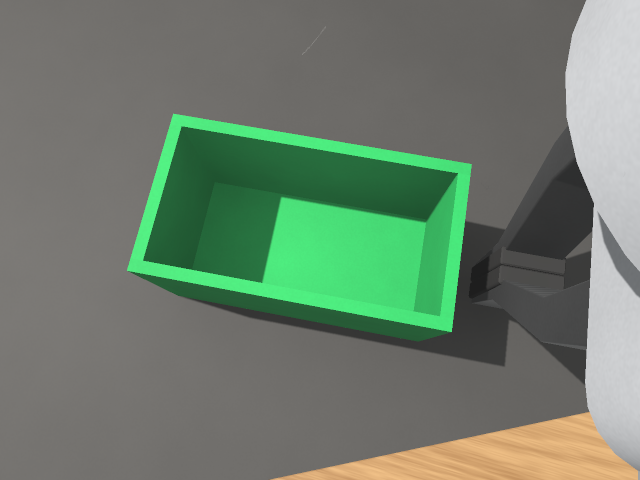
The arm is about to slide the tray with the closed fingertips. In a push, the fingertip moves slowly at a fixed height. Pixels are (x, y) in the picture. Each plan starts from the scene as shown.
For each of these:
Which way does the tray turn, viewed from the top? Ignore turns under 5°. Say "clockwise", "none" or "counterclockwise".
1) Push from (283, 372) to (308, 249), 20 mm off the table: none
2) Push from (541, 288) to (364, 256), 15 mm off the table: none
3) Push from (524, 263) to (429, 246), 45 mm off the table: none
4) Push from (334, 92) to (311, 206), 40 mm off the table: none
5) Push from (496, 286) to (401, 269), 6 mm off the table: none
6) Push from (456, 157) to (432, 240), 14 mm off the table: clockwise
